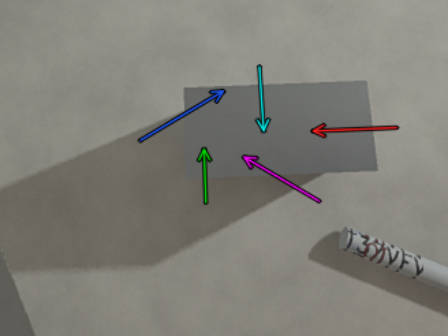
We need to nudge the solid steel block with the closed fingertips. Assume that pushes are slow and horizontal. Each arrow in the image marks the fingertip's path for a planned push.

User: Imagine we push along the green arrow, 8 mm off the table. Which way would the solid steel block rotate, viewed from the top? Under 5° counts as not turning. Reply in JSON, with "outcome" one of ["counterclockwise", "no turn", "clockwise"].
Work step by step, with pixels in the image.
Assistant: The push goes from [205, 202] to [204, 149].
In the image, it goes mostly up.
The center of mass is at [268, 133]. Projected to the push's height, it's at [262, 136].
The push's line passes left of the center of mass.
Pushing up, left of the center of mass, turns it clockwise.
Answer: {"outcome": "clockwise"}
